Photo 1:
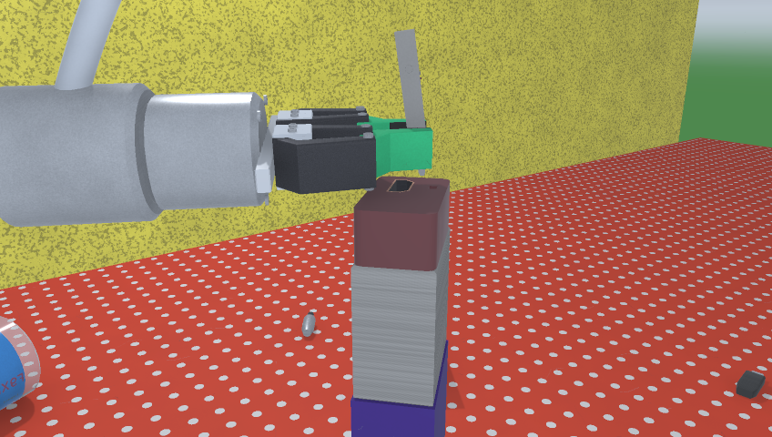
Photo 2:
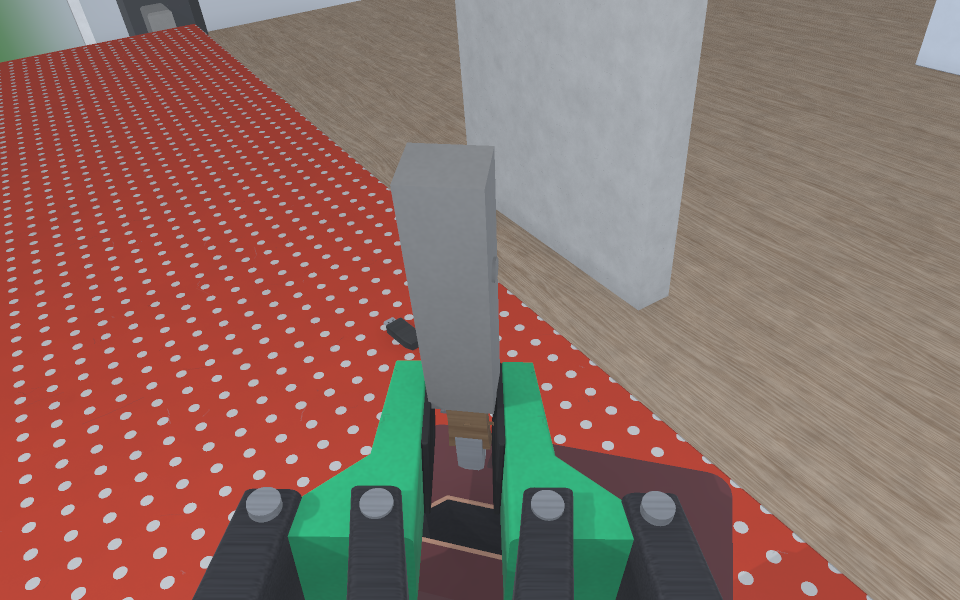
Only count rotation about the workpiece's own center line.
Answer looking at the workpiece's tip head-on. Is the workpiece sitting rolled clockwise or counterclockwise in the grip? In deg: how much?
Counterclockwise, 8.1°
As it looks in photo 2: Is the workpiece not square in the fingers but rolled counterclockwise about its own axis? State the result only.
No
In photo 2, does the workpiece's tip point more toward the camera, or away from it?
Away
